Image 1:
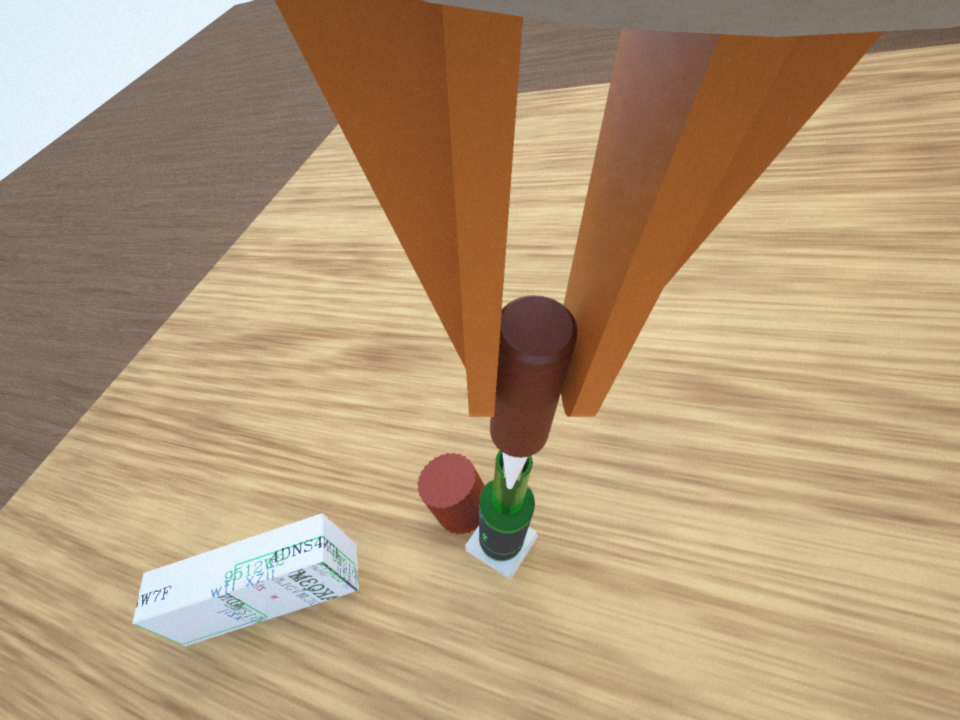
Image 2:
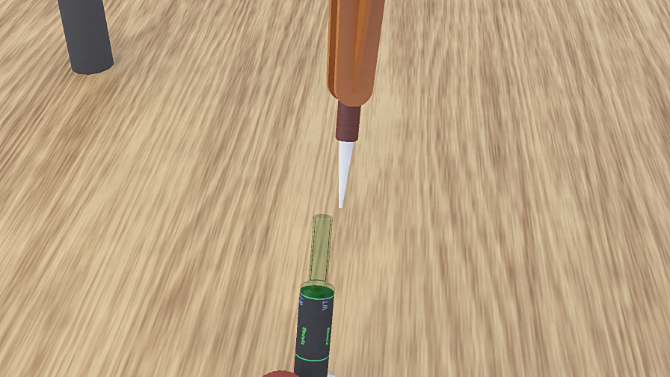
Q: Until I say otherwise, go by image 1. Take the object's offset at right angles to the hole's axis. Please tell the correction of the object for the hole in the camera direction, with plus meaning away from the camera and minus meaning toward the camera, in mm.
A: +10.8 mm
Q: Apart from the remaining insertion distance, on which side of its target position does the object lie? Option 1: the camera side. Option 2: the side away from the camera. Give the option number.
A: 1
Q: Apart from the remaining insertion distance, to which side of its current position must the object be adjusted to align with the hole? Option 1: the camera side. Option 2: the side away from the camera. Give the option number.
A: 2
